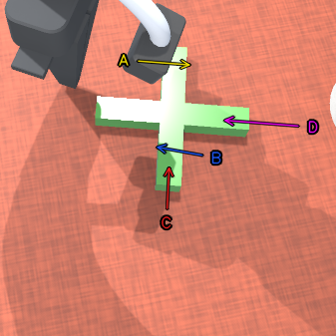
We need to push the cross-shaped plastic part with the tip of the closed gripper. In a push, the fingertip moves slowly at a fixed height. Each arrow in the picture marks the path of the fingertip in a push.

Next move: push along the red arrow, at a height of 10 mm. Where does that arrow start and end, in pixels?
From [167, 208] to [169, 167]

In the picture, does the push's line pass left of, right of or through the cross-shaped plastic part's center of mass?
Through it

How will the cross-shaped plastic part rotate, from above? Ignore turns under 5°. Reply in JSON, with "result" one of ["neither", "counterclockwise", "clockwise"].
{"result": "neither"}
